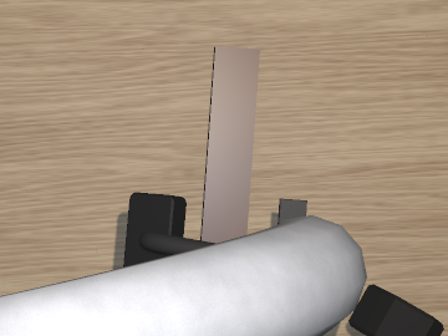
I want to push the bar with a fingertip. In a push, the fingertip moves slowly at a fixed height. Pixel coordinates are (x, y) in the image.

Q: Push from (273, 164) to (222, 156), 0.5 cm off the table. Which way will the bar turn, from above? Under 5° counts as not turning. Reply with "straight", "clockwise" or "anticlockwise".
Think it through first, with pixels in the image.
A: In the image, it goes mostly left.
The center of mass is at (229, 157).
The push's line passes through the center of mass.
Pushing left, through the center of mass, slides it with almost no turn.
Answer: straight
